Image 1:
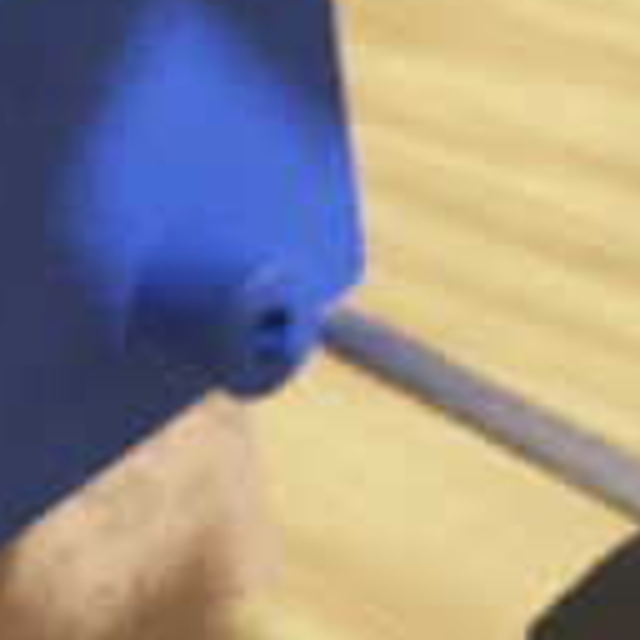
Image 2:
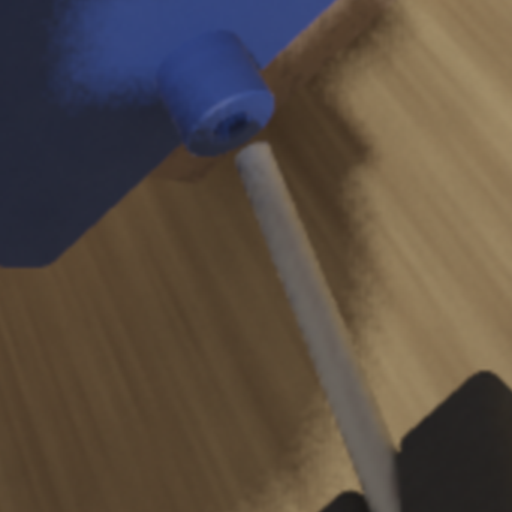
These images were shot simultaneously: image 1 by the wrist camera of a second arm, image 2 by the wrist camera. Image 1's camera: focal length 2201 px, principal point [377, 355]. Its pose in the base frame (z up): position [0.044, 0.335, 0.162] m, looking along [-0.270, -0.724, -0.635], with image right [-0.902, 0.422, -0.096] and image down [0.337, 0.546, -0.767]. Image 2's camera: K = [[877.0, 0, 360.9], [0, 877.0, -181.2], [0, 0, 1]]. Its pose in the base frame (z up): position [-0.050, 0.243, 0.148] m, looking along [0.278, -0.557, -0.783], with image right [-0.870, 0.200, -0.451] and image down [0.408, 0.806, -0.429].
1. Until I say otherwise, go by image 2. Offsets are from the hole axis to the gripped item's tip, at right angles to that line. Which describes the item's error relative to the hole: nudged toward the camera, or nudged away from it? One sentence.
It's nudged toward the camera.

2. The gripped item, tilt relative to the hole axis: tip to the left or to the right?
right
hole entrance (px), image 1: [273, 335]
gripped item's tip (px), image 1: [338, 328]
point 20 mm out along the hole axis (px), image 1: [478, 442]
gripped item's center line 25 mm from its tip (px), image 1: [592, 466]
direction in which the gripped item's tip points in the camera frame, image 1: [-0.67, -0.37, 0.64]
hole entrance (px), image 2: [232, 126]
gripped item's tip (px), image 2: [252, 154]
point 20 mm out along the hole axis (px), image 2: [316, 285]
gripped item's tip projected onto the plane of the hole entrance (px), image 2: [231, 114]
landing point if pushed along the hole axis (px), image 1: [284, 300]

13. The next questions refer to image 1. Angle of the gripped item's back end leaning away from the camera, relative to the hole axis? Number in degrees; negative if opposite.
-5

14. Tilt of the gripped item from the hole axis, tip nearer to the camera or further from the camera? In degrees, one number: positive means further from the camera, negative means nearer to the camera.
5
